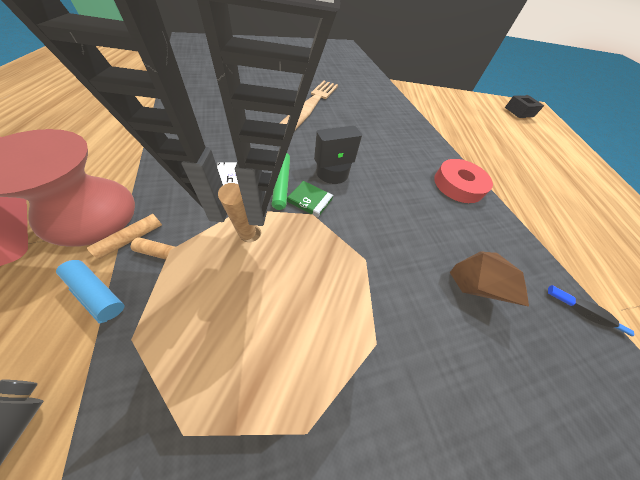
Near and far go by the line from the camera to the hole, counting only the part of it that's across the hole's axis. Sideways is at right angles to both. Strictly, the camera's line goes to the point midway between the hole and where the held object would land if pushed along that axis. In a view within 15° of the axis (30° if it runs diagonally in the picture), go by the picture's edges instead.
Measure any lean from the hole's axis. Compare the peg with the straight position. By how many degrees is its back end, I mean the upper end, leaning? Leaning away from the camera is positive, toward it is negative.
-14°
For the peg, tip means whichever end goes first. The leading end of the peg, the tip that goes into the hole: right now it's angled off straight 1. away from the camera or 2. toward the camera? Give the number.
1
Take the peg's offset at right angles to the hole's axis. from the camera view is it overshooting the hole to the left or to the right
to the left
